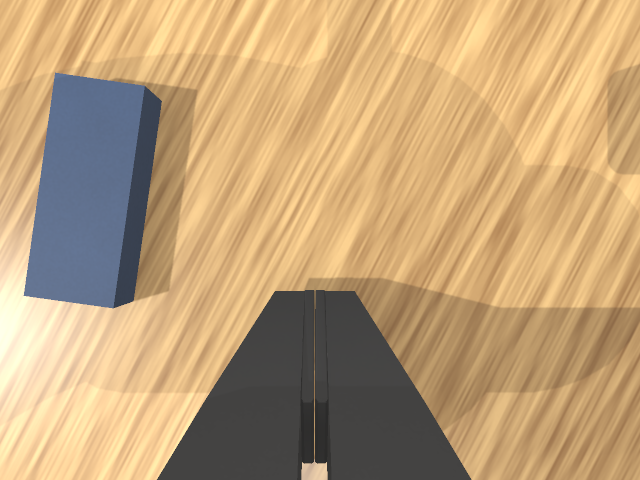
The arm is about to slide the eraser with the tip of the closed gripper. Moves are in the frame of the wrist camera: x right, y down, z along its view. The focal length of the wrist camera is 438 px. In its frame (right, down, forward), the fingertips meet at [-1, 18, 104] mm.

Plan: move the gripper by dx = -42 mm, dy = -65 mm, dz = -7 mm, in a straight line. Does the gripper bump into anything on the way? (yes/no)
yes
